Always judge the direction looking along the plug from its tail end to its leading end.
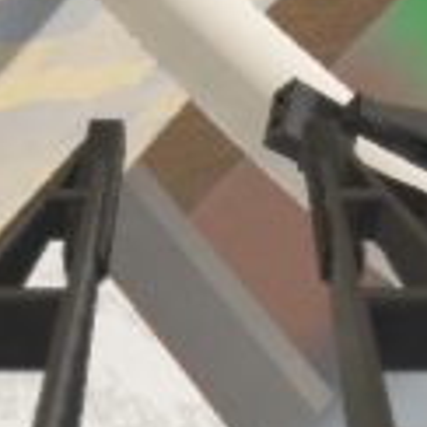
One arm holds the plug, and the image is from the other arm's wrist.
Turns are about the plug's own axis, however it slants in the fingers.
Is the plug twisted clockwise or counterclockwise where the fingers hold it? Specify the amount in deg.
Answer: counterclockwise, 11°
